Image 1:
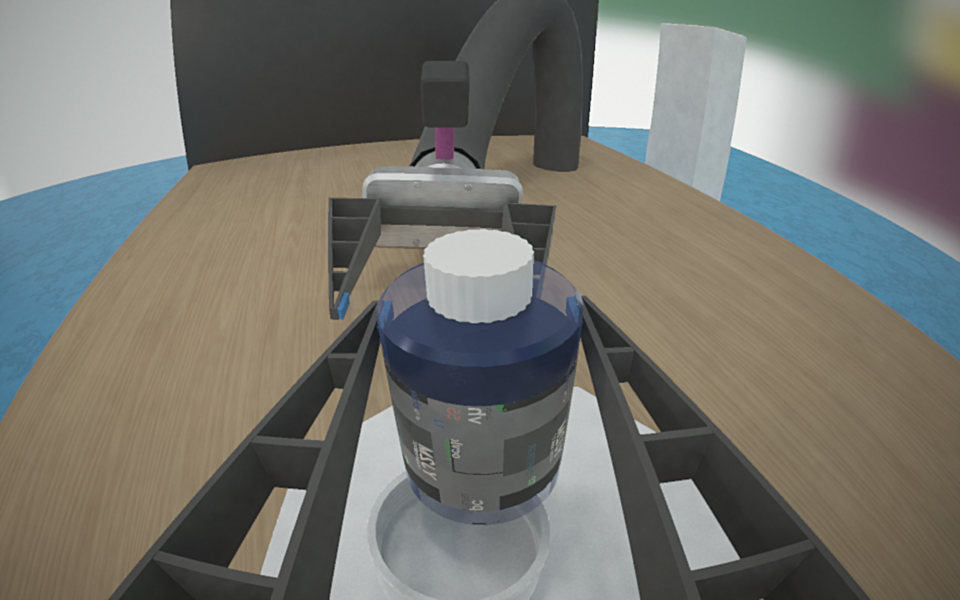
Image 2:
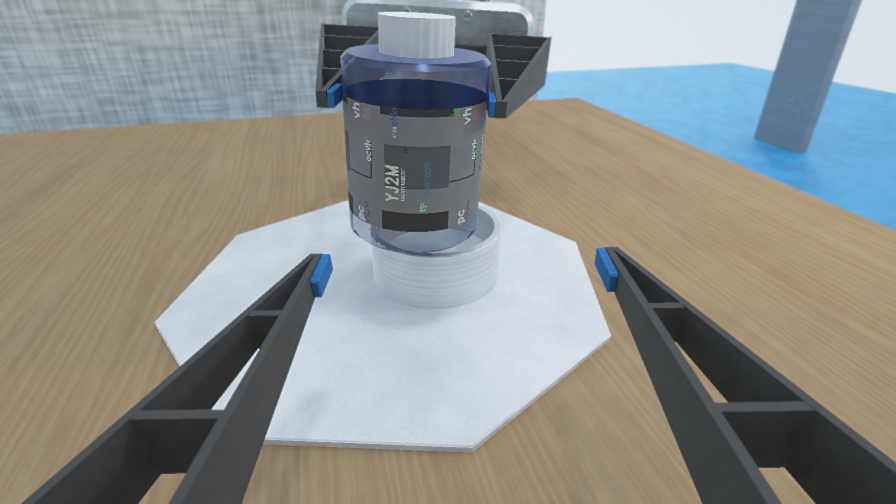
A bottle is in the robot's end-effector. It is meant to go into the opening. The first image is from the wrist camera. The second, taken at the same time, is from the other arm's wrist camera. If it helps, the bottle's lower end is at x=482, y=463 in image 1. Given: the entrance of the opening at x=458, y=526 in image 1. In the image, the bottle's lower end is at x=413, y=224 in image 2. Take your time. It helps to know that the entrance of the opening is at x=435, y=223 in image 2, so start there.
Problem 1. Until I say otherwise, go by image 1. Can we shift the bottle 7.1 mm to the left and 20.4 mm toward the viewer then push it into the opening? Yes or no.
No. Swing the bottle's top 3.1° to the right, pivoting on its bottom. Then make that move, and push it straight in.
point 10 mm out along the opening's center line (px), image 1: x=458, y=510
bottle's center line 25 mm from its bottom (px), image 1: x=481, y=413
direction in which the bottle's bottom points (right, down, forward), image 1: [0.03, 0.86, 0.51]
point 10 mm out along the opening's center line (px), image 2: x=435, y=204
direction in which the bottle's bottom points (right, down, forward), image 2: [-0.05, 0.87, 0.49]
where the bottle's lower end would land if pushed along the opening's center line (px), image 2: x=414, y=244
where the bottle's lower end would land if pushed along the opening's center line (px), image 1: x=481, y=479
